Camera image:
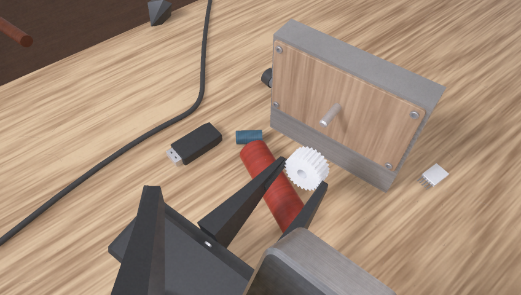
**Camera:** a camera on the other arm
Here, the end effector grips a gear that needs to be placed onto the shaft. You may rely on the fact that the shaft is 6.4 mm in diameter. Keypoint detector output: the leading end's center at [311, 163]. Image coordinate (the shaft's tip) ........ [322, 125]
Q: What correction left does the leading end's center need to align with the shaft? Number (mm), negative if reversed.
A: 11
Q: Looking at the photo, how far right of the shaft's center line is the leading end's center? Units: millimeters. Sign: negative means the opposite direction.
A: 11
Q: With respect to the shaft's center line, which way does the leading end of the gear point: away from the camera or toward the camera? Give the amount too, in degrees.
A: Away, 9 degrees
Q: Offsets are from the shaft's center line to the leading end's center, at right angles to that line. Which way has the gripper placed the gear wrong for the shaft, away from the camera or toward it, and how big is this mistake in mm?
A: Away from the camera, 8 mm.
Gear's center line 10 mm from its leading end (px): [303, 171]
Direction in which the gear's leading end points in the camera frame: [0.58, -0.54, 0.61]
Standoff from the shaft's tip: 26 mm
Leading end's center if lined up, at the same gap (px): [302, 148]
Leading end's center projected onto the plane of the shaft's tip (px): [330, 139]
